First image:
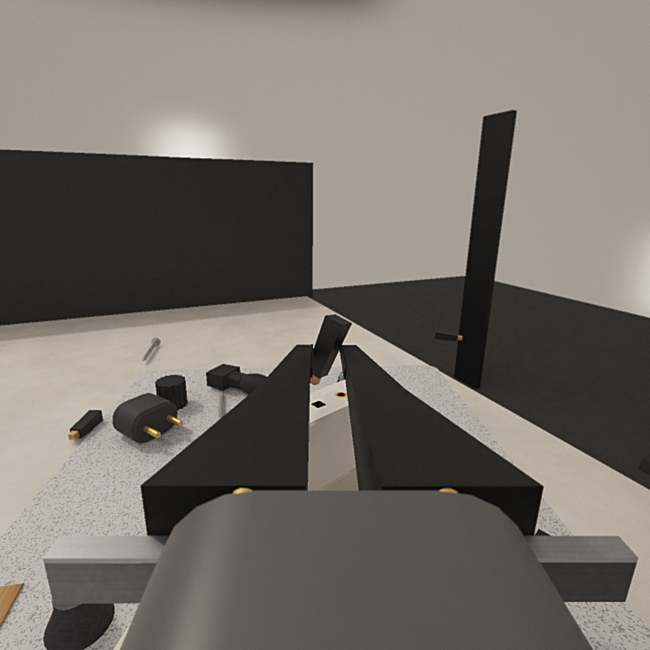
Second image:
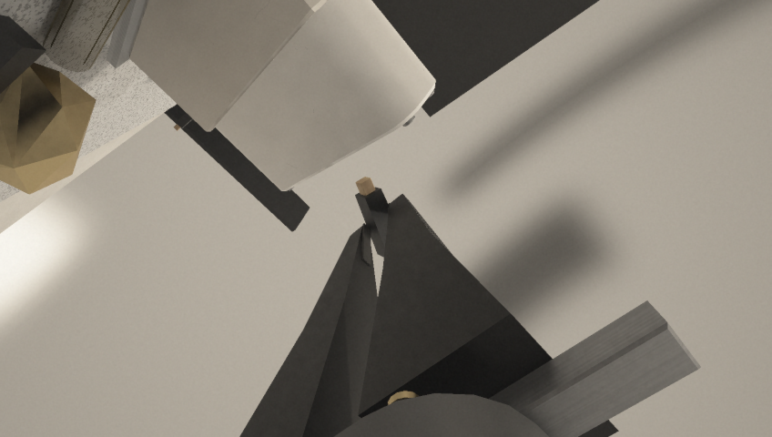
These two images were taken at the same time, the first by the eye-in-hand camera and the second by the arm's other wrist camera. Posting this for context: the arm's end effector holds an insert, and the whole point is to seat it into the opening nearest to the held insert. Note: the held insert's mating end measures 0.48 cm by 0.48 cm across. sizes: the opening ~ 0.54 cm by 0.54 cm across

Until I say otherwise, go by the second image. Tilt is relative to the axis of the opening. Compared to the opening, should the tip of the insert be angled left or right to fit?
Left.
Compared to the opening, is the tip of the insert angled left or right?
Right.
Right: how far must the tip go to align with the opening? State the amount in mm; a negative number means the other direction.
-2
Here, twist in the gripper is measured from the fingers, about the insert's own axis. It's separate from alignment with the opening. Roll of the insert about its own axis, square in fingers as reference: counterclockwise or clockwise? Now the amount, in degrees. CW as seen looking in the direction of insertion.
Can't tell exactly from this view: somewhere between 45 degrees clockwise and 8 degrees clockwise. I'd look again from closer, or from another side.
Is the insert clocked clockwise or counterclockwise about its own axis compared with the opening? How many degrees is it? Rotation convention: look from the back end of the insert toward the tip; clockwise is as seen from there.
Unclear from this view: probably between 5 degrees counterclockwise and 42 degrees counterclockwise. I'd look again from closer, or from another side.
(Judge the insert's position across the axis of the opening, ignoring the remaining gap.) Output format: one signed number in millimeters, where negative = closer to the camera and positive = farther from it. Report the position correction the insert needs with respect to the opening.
5
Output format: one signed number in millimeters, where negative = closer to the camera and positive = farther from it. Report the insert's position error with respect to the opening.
-5
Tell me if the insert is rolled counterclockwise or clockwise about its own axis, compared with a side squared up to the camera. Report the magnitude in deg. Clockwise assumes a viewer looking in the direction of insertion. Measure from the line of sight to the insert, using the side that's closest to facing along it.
Hard to tell from this view: probably between 34 degrees clockwise and 3 degrees counterclockwise. I'd look again from closer, or from another side.
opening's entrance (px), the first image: (318, 404)
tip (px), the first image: (312, 382)
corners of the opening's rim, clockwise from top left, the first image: (310, 404), (319, 400), (326, 404), (318, 408)
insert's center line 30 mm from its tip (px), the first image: (337, 323)
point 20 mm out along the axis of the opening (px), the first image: (318, 365)
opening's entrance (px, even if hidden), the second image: (333, 155)
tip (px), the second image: (362, 180)
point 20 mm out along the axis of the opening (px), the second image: (369, 193)
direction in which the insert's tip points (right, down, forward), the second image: [-0.35, -0.84, -0.40]
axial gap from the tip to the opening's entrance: 13 mm
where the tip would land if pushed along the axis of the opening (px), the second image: (338, 153)
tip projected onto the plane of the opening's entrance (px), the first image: (312, 408)
